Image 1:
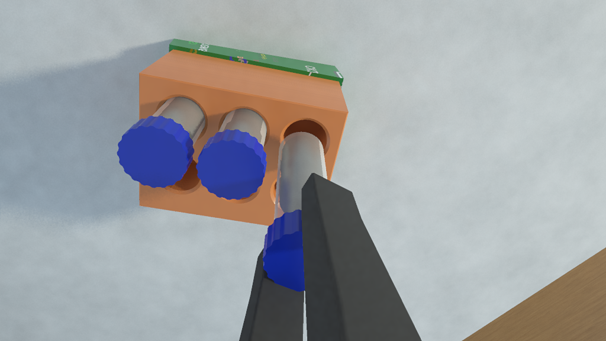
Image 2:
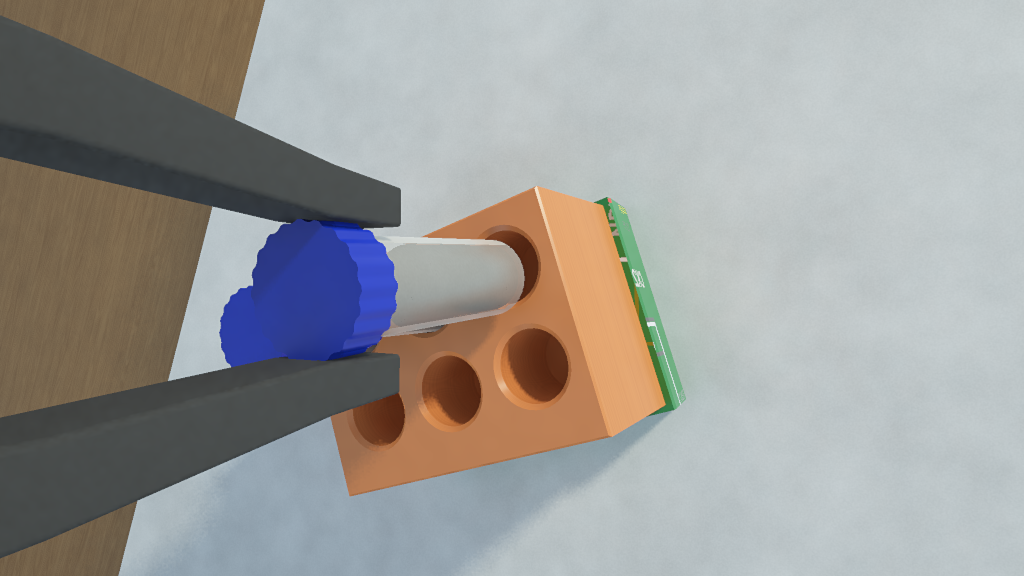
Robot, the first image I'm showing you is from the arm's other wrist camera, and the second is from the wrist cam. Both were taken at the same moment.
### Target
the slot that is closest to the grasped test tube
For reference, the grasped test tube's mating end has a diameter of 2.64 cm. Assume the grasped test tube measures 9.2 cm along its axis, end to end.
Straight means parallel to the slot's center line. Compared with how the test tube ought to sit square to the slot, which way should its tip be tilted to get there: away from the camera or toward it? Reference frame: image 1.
Away from the camera

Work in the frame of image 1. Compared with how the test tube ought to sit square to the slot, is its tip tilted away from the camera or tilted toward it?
Toward it

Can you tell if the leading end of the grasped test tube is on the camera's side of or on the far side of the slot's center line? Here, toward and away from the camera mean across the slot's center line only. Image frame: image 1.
Far side

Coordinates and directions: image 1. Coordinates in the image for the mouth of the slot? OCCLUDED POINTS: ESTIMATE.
(304, 141)

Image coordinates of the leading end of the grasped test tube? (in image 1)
(301, 151)

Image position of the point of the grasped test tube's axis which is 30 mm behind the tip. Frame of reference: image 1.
(301, 178)

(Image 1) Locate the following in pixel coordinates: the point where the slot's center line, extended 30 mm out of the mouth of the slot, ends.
(305, 164)

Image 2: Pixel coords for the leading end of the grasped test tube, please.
(491, 277)

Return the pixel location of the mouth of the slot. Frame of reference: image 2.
(502, 267)

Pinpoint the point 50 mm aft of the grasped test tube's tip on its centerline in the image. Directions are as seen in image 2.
(409, 283)

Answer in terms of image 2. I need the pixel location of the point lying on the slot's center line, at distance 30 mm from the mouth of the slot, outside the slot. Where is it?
(457, 265)

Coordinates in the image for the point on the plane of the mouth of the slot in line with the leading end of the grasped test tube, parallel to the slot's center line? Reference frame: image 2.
(501, 277)

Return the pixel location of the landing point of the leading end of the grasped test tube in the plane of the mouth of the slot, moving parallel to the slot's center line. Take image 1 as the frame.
(301, 146)

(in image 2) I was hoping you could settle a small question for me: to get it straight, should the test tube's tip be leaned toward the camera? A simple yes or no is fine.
Yes

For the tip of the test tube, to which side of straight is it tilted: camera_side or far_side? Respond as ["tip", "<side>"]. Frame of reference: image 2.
["tip", "far_side"]
